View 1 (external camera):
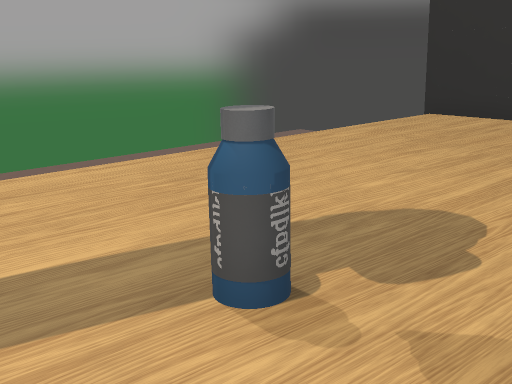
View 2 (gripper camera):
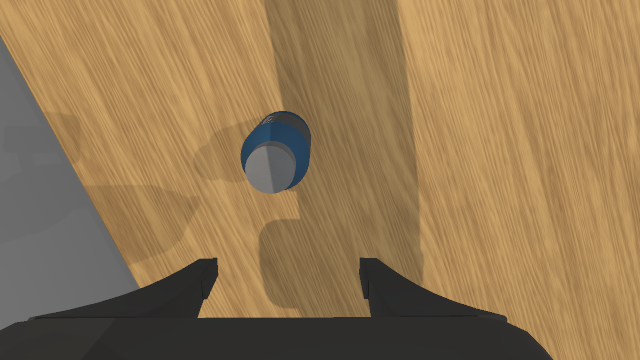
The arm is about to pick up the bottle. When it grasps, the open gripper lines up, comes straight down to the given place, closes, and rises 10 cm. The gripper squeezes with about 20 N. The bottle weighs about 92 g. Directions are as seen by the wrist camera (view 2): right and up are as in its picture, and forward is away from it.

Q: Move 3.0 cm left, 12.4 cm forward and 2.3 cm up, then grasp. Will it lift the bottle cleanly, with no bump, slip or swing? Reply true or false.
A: false

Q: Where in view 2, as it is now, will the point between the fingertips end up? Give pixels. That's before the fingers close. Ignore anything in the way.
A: (255, 190)

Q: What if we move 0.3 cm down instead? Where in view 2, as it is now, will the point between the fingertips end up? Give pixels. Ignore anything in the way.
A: (288, 273)

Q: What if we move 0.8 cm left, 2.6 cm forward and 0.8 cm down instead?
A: (274, 272)
